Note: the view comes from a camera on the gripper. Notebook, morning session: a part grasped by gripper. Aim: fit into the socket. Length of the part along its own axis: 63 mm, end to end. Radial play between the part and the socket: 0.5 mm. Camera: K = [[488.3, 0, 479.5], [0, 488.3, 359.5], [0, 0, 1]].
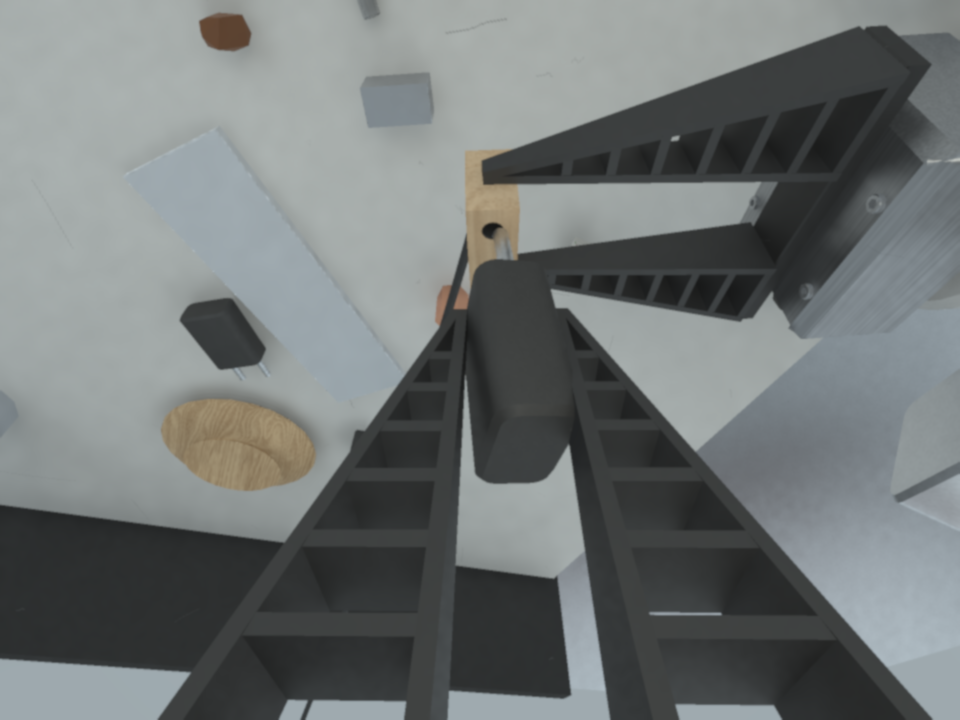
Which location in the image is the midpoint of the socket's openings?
(492, 255)

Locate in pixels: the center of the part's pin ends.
(493, 260)

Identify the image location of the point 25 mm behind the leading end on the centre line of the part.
(504, 322)

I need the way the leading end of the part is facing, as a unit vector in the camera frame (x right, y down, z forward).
[-0.09, -0.77, 0.63]

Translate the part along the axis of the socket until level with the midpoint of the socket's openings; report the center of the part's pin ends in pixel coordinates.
(493, 255)

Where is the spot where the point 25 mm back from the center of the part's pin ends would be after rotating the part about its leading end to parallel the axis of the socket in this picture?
(497, 328)

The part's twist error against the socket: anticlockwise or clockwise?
The twist error is clockwise.

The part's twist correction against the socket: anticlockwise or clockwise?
The twist correction is anticlockwise.

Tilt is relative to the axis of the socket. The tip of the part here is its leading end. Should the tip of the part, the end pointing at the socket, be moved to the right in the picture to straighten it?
Yes

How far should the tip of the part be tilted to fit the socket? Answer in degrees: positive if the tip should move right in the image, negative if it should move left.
+4°

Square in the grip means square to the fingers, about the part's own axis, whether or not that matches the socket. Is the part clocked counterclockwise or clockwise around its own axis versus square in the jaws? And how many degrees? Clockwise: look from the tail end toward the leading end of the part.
11° clockwise

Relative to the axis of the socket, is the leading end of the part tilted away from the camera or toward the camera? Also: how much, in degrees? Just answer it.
5° away

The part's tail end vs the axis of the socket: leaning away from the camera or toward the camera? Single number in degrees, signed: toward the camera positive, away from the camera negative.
5

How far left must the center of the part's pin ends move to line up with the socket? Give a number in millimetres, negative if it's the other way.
0.2
